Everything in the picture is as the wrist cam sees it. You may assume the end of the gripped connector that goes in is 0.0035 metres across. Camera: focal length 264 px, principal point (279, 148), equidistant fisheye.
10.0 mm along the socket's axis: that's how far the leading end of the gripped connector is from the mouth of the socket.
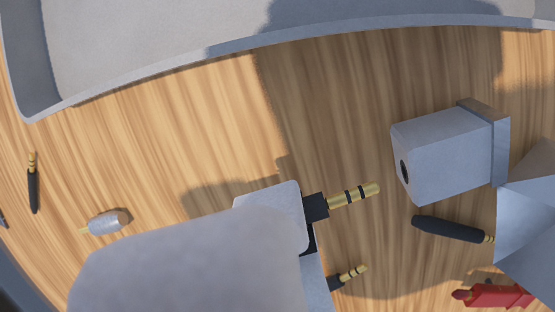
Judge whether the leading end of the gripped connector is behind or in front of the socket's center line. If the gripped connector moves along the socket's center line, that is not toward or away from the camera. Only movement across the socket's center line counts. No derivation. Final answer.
In front
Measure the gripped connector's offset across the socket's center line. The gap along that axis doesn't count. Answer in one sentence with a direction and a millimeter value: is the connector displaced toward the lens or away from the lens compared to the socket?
It is displaced 11.2 mm toward the lens.
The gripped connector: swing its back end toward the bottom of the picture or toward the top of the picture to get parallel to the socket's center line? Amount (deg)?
5° up
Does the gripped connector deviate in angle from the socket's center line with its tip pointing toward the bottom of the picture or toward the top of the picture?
Up
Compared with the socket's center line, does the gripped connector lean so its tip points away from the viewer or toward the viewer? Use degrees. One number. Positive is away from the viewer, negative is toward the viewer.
6
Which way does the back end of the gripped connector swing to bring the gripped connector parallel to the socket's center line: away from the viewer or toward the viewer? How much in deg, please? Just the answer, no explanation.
6° away
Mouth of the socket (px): (404, 171)
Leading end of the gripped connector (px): (378, 186)
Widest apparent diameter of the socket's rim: 14 px
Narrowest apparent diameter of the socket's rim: 3 px
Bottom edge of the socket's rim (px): (406, 178)
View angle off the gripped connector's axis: 78°
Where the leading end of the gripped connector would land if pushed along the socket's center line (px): (414, 175)
